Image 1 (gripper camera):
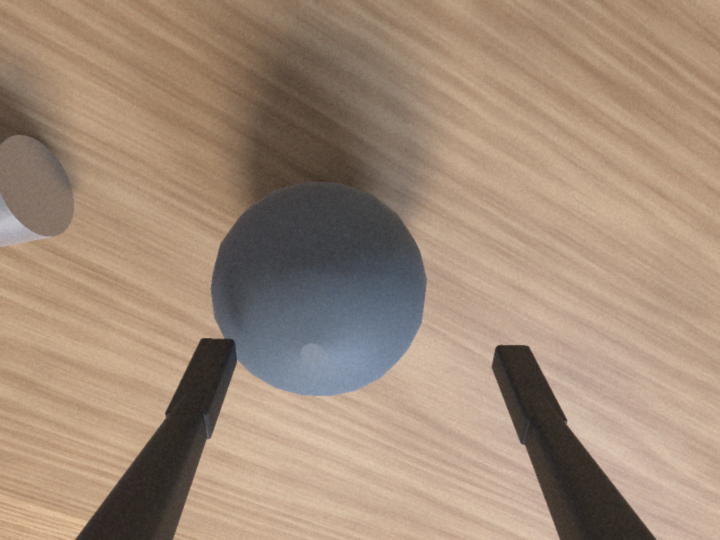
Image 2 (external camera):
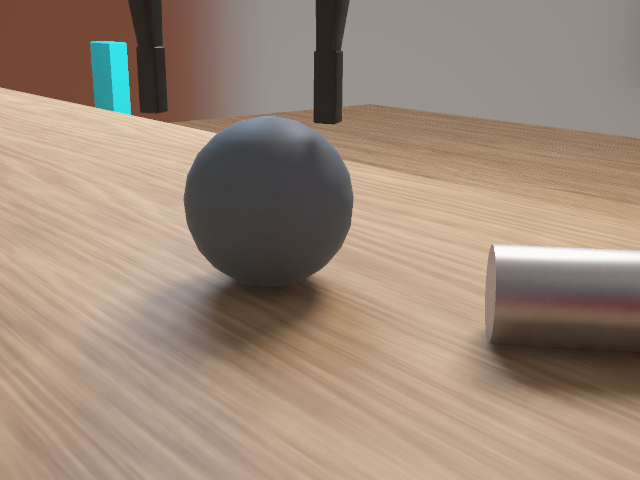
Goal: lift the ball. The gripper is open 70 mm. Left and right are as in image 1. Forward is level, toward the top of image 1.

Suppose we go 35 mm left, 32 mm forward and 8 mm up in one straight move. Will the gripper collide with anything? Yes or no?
No
